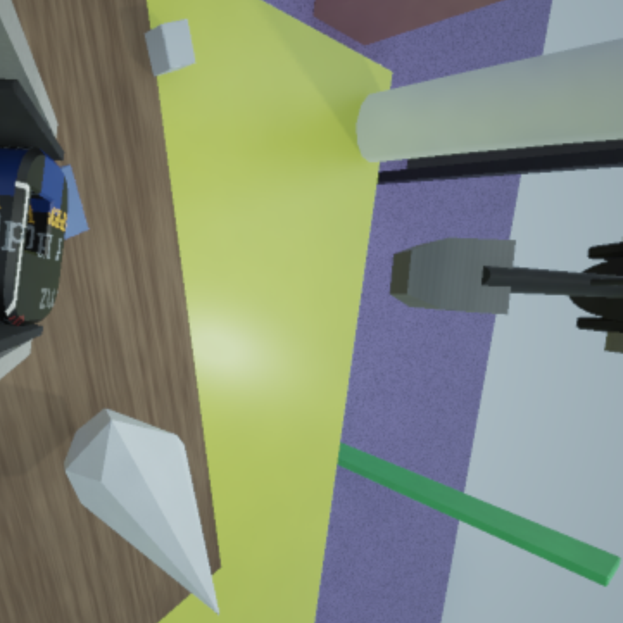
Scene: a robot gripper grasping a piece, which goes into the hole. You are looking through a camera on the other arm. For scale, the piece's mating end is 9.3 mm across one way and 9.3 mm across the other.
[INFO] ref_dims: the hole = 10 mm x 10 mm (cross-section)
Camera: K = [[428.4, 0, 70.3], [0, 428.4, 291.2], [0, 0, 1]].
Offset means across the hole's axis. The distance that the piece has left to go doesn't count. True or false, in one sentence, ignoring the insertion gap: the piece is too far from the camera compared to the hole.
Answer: True, it is too far from the camera.

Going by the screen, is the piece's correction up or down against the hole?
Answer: The correction is up on the screen.

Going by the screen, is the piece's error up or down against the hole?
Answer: The error is down on the screen.

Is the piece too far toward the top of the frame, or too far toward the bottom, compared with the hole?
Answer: Too far toward the bottom

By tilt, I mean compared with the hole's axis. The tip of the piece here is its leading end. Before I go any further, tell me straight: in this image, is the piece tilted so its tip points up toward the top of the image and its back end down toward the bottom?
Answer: No
